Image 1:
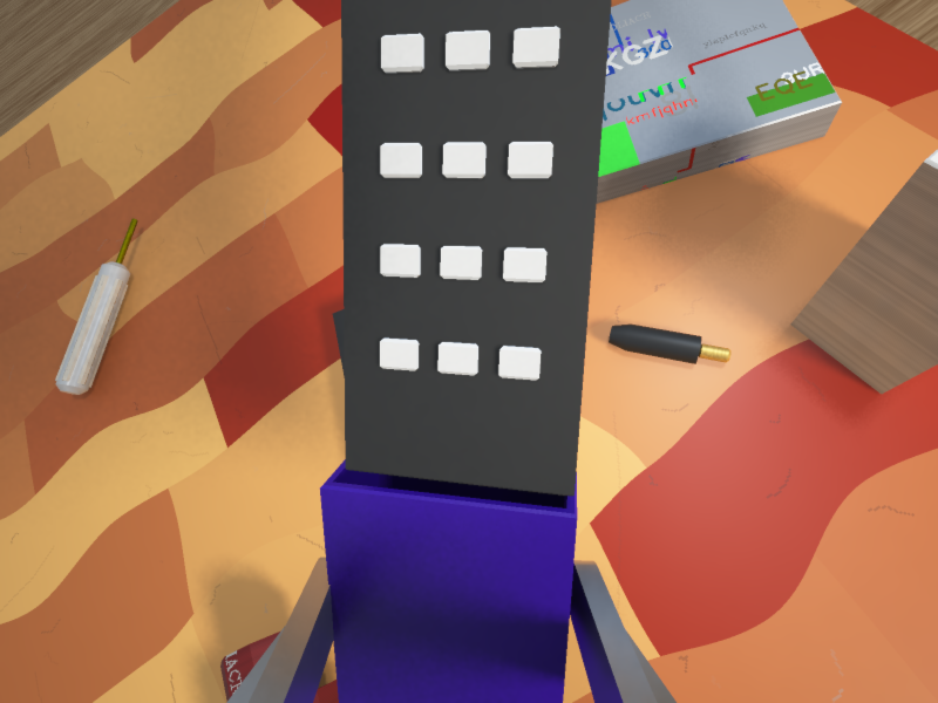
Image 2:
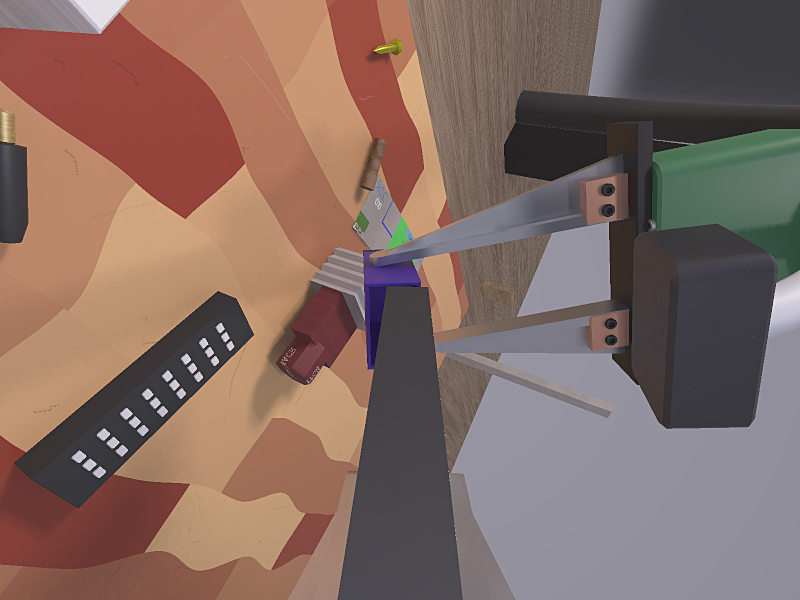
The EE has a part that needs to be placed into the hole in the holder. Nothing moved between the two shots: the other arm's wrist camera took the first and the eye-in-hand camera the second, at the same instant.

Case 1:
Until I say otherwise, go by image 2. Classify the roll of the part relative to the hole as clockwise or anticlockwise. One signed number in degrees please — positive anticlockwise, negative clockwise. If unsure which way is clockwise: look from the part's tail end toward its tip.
0
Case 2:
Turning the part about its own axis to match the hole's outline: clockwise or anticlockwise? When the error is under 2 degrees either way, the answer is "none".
none
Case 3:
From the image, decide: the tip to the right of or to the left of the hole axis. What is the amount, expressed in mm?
Right, 5.2 mm
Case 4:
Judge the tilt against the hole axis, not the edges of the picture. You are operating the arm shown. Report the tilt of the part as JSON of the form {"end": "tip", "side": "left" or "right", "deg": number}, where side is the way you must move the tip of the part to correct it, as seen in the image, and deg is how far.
{"end": "tip", "side": "left", "deg": 7}
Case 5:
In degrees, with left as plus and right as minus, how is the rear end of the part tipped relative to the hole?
+7°
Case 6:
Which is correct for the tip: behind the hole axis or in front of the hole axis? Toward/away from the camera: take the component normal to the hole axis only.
In front
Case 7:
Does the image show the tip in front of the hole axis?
Yes
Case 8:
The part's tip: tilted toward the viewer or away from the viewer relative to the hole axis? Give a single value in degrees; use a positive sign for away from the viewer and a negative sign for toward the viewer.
2
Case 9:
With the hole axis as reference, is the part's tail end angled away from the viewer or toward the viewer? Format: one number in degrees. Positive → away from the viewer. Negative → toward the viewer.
-2
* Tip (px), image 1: x=466, y=462
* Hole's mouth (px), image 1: x=458, y=463
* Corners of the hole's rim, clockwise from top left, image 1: x=376, y=429, x=568, y=447, x=567, y=508, x=332, y=481
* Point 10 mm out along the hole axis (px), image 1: x=458, y=405
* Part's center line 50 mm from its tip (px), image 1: x=478, y=100
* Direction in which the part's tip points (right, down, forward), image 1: [-0.03, 0.98, 0.17]
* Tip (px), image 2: x=406, y=325
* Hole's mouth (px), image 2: x=393, y=327
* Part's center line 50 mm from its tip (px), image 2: x=405, y=400
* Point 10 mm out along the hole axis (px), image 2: x=395, y=338
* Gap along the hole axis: 3.1 mm
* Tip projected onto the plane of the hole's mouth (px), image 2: x=406, y=321
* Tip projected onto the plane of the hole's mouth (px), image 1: x=466, y=481
